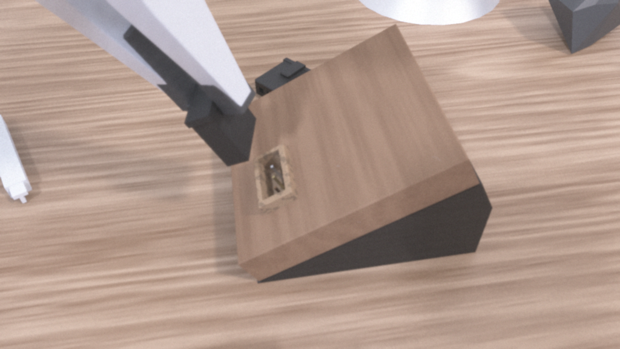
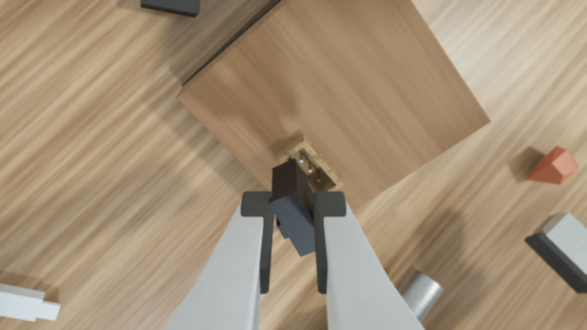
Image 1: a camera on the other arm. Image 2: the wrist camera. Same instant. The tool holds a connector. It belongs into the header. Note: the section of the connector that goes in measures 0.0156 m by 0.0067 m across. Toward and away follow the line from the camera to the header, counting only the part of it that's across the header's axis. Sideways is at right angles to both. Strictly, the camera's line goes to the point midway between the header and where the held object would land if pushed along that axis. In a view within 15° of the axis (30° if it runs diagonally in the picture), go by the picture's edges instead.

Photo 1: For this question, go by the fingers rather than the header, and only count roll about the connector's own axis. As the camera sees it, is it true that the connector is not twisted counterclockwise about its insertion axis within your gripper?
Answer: No
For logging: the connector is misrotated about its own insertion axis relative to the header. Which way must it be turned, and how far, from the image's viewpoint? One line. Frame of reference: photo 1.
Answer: counterclockwise 14 degrees
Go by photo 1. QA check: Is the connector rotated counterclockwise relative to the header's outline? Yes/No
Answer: No
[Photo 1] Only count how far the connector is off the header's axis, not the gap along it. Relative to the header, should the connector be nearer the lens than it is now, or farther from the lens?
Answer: Nearer
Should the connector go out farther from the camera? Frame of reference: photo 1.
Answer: No
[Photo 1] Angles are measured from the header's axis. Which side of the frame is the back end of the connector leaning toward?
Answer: Right
